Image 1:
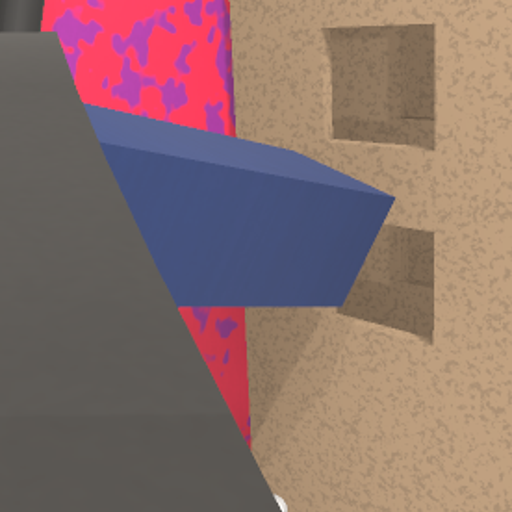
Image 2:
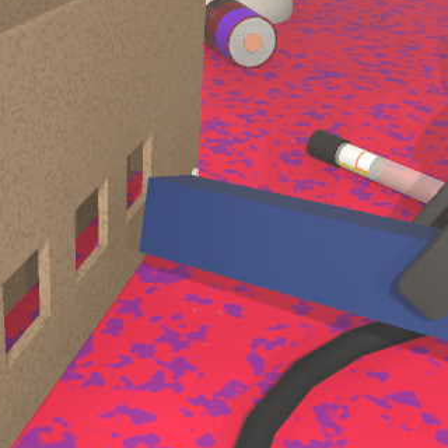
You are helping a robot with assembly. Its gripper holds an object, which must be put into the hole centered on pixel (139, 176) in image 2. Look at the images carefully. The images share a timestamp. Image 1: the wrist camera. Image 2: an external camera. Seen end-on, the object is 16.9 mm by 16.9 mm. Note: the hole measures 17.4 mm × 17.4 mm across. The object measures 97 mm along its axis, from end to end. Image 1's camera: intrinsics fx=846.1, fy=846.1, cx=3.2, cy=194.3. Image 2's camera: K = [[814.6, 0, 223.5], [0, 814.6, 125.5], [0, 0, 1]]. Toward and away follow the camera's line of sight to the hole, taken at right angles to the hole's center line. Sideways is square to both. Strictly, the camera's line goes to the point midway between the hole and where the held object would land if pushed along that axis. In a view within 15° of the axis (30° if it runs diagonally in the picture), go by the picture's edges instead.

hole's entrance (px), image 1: (377,277)
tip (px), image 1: (317,226)
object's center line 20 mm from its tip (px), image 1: (239,217)
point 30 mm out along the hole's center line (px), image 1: (247,339)
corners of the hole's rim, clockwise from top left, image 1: (325,214), (434,232), (433,346), (328,317)
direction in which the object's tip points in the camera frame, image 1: [0.75, 0.09, 0.66]
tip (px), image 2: (166,211)
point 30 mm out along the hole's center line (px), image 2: (258,195)
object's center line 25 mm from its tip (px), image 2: (258,235)
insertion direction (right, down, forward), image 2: [-0.97, -0.14, 0.22]
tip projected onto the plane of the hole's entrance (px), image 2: (124,204)
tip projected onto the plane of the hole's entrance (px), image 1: (359,209)

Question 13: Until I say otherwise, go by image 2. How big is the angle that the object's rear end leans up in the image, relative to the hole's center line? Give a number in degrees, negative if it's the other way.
-3.3

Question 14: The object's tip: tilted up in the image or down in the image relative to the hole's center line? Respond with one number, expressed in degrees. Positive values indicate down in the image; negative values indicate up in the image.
-3.3

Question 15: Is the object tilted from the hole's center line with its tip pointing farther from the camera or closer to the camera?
farther

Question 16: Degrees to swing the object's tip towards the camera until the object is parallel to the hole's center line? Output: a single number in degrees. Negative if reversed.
19.0

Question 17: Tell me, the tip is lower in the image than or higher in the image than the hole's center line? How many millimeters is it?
7 mm lower

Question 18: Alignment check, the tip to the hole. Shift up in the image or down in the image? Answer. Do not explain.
up

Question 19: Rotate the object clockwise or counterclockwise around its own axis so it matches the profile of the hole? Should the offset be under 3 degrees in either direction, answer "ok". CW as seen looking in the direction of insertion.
counterclockwise

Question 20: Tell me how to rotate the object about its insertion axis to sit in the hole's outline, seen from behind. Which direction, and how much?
Counterclockwise, 17.6 degrees

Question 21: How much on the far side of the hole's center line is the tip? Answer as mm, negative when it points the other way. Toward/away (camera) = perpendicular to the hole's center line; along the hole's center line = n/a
-8

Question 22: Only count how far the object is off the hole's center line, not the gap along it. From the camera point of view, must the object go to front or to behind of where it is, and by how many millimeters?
To behind, 8 mm

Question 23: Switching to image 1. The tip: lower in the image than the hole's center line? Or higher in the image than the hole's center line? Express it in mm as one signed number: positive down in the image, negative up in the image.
-10

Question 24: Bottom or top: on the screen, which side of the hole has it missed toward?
top

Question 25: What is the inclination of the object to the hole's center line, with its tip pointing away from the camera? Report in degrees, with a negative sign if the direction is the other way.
14.5
